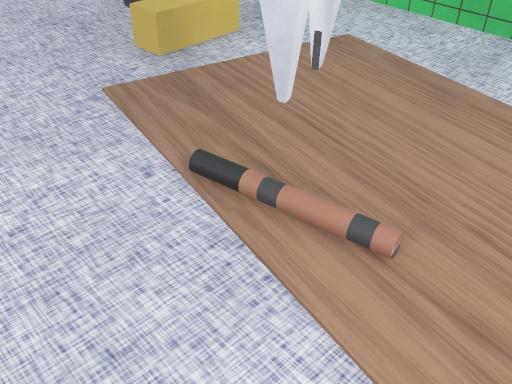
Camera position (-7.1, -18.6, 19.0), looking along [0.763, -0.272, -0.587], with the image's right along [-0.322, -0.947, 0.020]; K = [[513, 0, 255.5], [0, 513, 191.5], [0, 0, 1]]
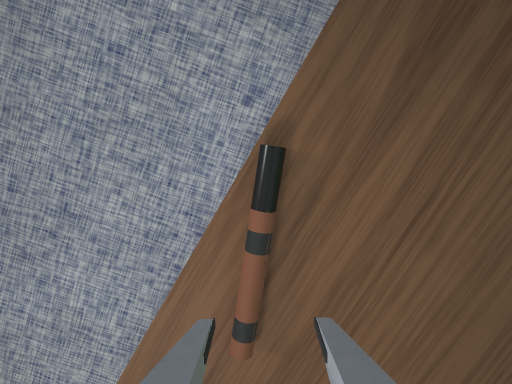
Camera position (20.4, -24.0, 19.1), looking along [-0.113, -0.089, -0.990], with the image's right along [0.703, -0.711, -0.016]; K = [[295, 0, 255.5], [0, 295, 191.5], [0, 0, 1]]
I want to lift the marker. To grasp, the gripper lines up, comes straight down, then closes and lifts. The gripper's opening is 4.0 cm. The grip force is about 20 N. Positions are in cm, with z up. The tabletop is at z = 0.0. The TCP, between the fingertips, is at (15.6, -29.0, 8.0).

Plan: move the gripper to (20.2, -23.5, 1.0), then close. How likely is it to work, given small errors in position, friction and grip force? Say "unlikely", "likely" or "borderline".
borderline

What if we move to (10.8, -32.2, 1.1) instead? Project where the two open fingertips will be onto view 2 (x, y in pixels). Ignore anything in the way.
(216, 340) and (276, 340)

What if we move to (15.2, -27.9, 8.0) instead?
(188, 310) and (287, 309)

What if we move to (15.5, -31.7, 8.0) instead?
(260, 365) and (358, 364)

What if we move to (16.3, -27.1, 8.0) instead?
(192, 279) and (293, 277)

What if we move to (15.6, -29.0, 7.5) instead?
(218, 316) and (313, 315)

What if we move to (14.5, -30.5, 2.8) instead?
(235, 300) and (302, 299)

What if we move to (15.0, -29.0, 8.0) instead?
(205, 332) and (303, 330)
